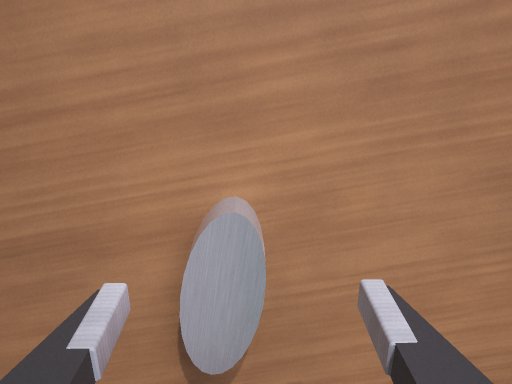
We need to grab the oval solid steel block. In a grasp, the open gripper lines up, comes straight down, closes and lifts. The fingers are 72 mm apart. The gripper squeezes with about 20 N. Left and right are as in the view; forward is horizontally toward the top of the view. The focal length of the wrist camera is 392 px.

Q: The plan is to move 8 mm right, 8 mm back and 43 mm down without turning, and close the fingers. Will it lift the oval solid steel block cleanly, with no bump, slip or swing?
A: Yes
